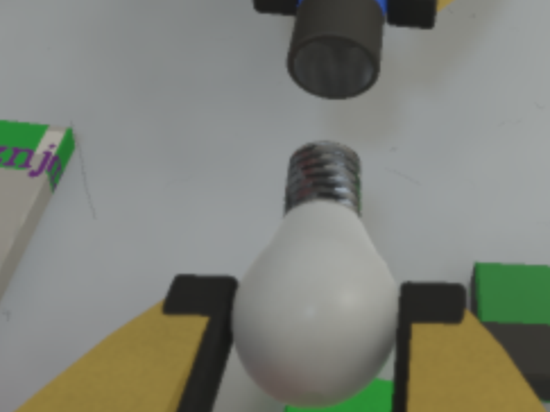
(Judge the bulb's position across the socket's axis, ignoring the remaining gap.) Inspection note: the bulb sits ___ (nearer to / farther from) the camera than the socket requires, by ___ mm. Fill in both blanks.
Farther from, 6.0 mm
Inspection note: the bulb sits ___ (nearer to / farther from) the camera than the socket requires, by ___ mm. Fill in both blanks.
Farther from, 6.0 mm
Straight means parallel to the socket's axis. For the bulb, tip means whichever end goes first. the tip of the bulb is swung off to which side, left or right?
left
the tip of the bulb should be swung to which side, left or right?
right
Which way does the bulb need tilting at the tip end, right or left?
Right
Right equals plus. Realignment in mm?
-1.0 mm
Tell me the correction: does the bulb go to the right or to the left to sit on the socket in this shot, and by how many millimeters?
To the left, 1.0 millimeters
